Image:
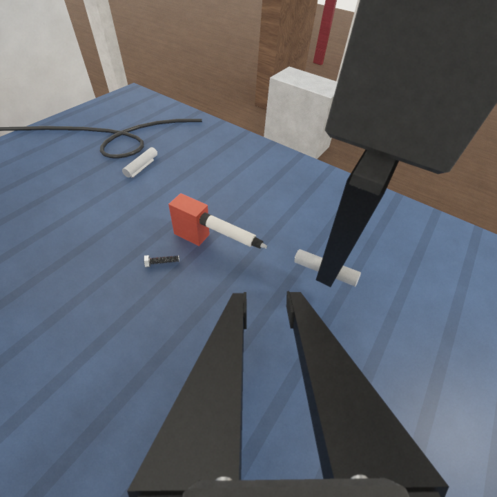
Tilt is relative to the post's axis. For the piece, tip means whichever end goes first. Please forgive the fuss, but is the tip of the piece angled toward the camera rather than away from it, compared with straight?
No

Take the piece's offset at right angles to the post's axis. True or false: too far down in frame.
False

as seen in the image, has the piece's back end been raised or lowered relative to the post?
it's been raised.

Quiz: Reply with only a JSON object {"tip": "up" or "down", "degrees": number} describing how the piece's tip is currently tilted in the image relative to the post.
{"tip": "down", "degrees": 3}

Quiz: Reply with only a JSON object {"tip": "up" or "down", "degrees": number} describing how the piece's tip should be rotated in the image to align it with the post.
{"tip": "up", "degrees": 3}
